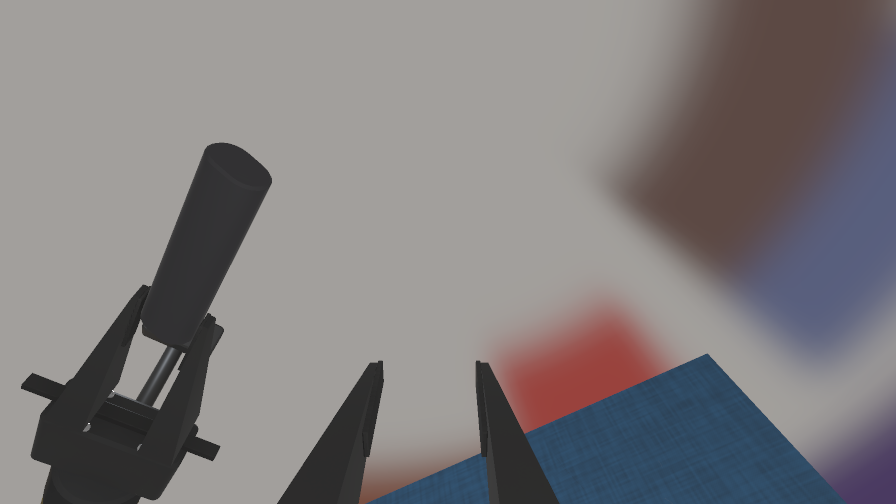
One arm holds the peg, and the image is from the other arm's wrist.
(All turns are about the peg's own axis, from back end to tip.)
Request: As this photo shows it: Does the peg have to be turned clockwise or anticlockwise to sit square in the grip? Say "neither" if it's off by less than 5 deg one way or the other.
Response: Anticlockwise
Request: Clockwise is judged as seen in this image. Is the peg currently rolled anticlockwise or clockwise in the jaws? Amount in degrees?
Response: Clockwise, 20.9 deg
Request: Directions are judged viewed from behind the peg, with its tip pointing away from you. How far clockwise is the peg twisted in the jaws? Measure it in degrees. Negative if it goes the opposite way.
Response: -20.9
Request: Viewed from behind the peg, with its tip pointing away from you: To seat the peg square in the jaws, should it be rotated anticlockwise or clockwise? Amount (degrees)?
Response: Clockwise, 20.9 deg
